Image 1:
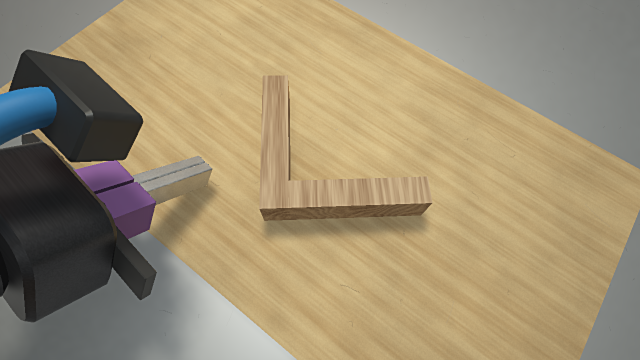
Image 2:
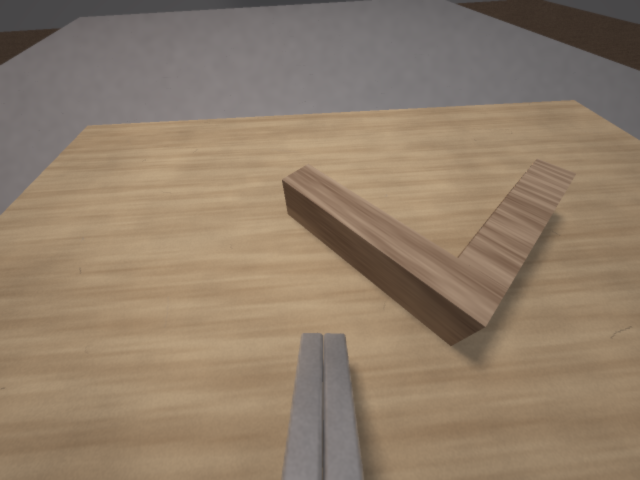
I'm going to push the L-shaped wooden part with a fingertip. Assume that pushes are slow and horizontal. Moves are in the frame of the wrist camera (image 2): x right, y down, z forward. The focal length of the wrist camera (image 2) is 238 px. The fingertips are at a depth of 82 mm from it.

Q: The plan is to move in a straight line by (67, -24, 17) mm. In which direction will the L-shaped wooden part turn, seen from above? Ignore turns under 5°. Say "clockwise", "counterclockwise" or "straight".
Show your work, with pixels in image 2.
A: The push goes from (323, 349) to (483, 273).
In image 2, it goes mostly right.
The center of mass is at (435, 235).
The push's line passes below the center of mass.
Pushing right, below the center of mass, turns it counterclockwise.
Answer: counterclockwise
